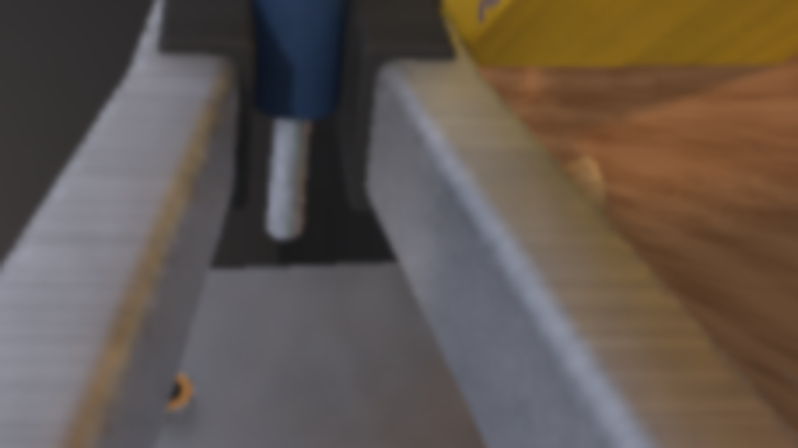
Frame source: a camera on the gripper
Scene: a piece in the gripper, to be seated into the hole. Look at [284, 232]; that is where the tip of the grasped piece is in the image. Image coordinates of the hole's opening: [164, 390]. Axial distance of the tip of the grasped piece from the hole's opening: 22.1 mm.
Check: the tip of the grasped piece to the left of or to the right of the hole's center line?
right
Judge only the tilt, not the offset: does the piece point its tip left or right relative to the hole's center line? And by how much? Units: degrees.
0.0 degrees
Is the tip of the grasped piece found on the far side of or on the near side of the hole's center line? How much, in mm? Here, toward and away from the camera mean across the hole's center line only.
far side, 1 mm
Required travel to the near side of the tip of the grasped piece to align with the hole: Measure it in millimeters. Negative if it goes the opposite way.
1
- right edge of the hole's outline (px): [182, 390]
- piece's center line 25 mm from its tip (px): [297, 41]
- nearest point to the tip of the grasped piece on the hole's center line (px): [169, 236]
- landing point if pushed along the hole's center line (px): [273, 384]
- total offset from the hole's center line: 13 mm
